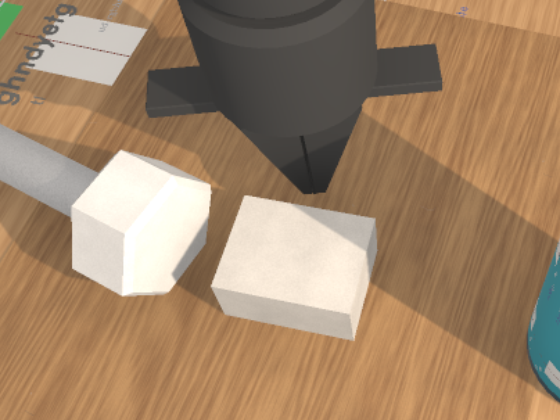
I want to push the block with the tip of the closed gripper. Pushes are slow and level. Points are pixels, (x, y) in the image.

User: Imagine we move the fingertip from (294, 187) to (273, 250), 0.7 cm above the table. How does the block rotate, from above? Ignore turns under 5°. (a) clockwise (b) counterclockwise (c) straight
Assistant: b
